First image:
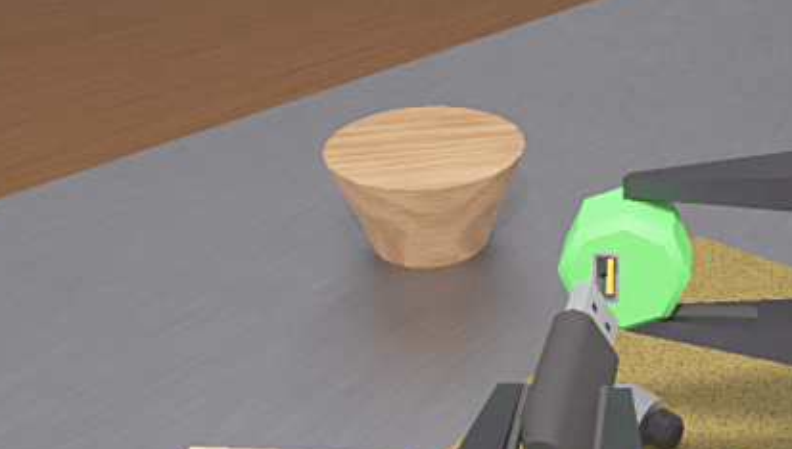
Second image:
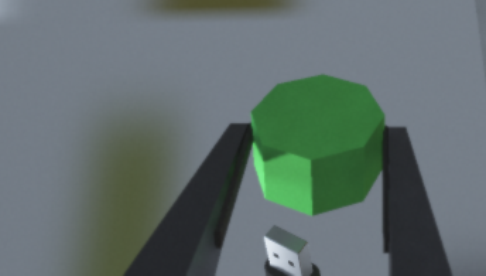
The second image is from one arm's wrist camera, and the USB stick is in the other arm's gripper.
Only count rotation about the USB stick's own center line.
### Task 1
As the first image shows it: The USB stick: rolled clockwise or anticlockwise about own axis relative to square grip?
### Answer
anticlockwise
